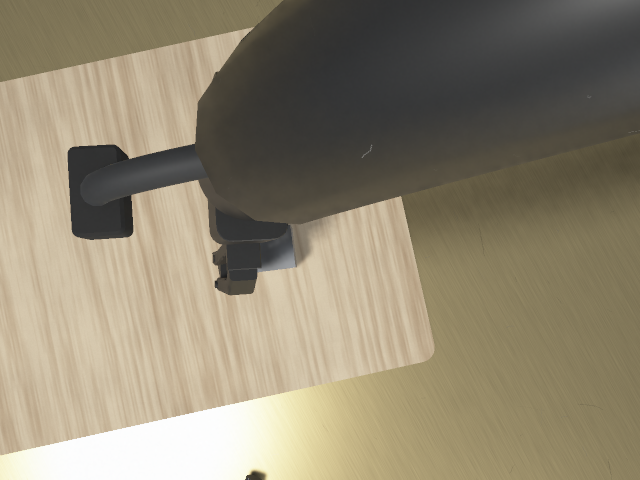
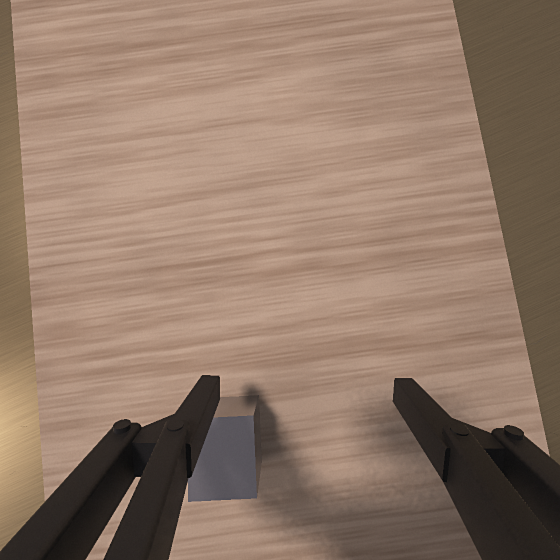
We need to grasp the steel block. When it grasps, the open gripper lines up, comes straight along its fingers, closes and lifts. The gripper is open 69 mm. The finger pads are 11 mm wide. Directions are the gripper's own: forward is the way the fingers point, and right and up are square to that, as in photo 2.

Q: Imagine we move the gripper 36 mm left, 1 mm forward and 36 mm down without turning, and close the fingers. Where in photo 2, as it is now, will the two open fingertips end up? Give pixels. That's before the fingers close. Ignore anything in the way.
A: (137, 464) and (301, 466)

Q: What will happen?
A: It's held firmly, and lifts cleanly.

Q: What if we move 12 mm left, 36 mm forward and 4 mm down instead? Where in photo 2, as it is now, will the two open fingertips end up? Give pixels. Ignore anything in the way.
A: (211, 359) and (346, 361)

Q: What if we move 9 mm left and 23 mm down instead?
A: (199, 439) and (367, 441)

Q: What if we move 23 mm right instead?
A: (278, 388) and (452, 391)
